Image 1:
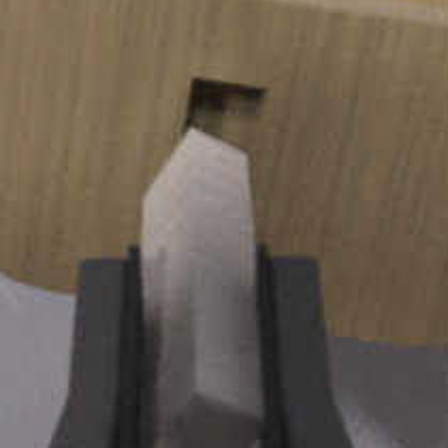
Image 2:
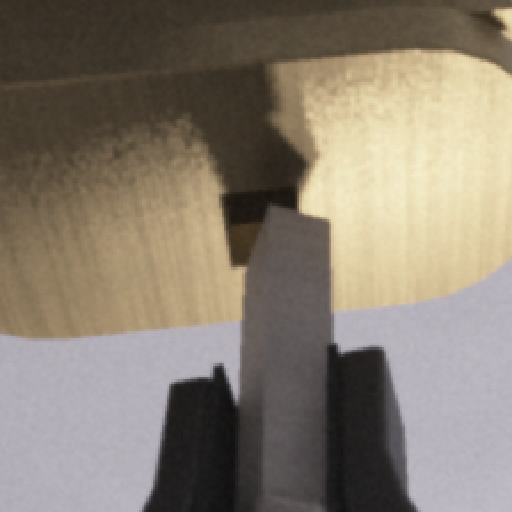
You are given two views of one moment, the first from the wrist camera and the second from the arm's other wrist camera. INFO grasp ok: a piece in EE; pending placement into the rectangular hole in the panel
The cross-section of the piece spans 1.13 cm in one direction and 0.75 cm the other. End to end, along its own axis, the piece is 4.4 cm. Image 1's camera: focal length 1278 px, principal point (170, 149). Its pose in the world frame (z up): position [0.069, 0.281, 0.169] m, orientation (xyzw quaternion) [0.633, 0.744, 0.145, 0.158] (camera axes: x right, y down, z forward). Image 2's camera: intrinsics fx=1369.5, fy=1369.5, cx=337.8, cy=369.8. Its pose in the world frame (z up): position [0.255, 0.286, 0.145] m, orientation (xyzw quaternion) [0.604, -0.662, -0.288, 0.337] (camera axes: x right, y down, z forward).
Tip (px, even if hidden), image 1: (194, 173)
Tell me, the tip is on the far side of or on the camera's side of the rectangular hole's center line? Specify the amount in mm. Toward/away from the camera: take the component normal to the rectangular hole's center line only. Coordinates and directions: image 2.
Camera's side, 3.1 mm
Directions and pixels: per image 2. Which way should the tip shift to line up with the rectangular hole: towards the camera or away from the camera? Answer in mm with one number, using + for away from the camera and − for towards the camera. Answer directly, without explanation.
3.1
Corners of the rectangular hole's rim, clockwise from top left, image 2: (221, 195), (296, 188), (303, 259), (232, 266)
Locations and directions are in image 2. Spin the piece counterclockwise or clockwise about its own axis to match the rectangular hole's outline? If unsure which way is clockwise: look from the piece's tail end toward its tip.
Counterclockwise
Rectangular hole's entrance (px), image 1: (221, 133)
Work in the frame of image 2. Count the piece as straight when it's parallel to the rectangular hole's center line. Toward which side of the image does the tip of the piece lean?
Right
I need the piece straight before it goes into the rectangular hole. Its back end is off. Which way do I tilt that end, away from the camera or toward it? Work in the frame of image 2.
Away from the camera.
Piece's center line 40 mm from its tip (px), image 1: (200, 419)
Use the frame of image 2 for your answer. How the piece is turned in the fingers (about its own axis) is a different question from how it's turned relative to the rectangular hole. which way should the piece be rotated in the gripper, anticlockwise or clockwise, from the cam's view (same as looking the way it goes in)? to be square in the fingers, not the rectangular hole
anticlockwise
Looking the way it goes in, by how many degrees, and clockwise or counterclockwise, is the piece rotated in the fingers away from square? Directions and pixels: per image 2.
It's rotated 30.5° clockwise away from square.
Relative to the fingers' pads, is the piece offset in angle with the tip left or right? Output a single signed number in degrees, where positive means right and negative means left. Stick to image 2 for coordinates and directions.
0.6
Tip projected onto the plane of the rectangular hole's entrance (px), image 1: (196, 152)
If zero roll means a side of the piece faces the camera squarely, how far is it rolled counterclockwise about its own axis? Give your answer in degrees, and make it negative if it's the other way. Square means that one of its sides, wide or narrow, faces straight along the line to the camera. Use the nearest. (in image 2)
-16.2
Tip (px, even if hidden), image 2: (286, 245)
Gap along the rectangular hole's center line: 6.0 mm
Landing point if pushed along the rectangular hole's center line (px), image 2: (282, 209)
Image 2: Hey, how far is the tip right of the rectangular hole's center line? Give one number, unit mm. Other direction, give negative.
2.6
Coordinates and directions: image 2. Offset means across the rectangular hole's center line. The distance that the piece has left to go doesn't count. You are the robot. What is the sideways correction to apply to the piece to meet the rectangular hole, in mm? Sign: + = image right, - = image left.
-2.6 mm
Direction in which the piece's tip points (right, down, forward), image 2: [-0.02, -0.70, 0.71]
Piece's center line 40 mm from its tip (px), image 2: (283, 503)
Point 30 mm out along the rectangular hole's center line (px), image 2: (281, 425)
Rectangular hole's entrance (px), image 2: (263, 228)
